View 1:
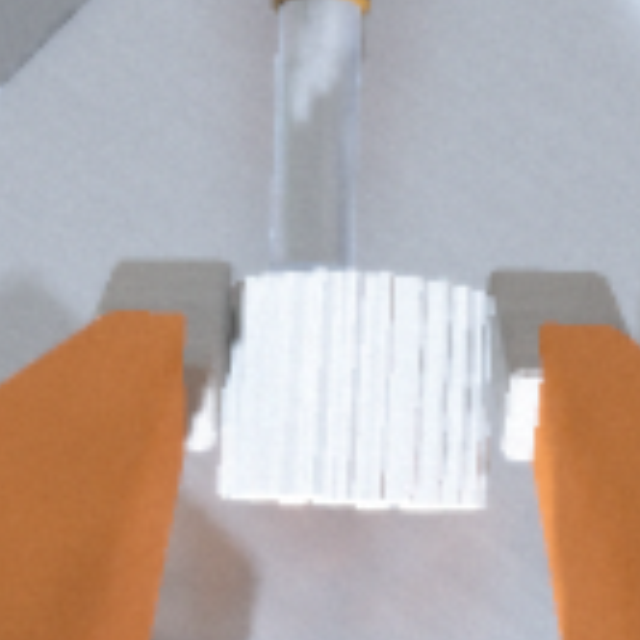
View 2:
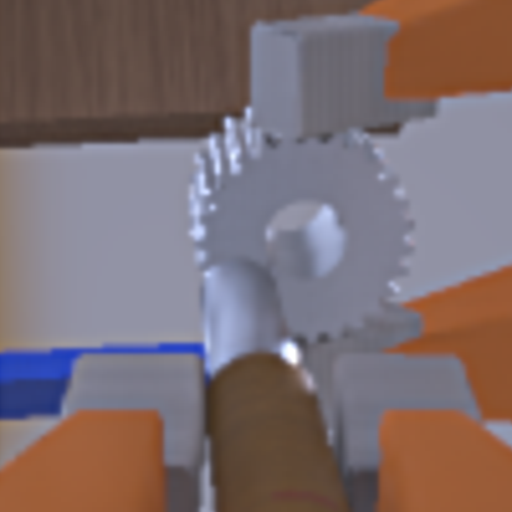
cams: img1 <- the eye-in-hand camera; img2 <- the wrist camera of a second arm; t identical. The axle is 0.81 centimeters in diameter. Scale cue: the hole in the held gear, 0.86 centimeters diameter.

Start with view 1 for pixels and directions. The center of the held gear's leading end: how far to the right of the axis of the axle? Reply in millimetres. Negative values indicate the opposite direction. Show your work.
Leading end at (362, 296), axle at (311, 270)
Gap along the axis ≈ 3.6 mm
Pushed straight on, it lands at (364, 256)
Its miss has a component of 51.7 px to the right
Scale that way ≈ 10.82 px/mm
Offset = 51.7 / 10.82 = 4.8 mm
Final answer: 4.8
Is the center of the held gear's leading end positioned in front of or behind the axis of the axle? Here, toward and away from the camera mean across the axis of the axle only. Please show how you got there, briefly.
View 1: leading end at (362, 296), axle at (311, 270)
View 2: leading end at (306, 240), axle at (238, 295)
Let g be the gap along the axis, d the offset away from view 1's camera, and s the offset to the right in view 1
s ≈ 4.8 mm
In view 1 it looks 2.1 mm out along the axis: 0.98 g + 0.19 d = 2.1
In view 2 it looks 8.1 mm across the axis (right is positive): -0.98 d + 0.19 s = 8.1
Solving: g = 3.6 mm, d = -7.3 mm
Final answer: In front
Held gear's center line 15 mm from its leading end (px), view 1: (354, 465)
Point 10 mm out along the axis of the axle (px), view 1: (307, 375)
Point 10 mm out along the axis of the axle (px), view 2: (232, 264)
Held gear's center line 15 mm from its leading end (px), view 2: (291, 202)
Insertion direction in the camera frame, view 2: [0.05, 0.46, -0.89]
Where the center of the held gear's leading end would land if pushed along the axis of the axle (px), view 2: (310, 251)
